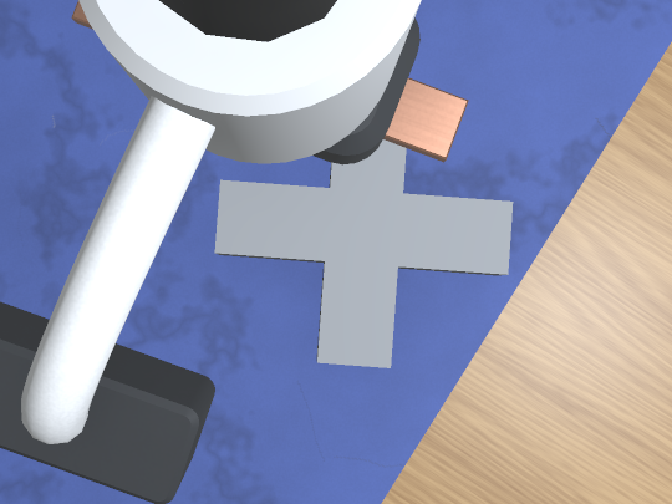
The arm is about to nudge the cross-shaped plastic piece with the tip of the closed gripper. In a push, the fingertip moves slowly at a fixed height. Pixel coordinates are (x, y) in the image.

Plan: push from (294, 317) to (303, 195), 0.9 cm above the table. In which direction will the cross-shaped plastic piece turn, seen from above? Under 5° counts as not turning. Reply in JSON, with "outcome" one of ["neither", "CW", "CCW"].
{"outcome": "CW"}

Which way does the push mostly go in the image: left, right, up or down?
up
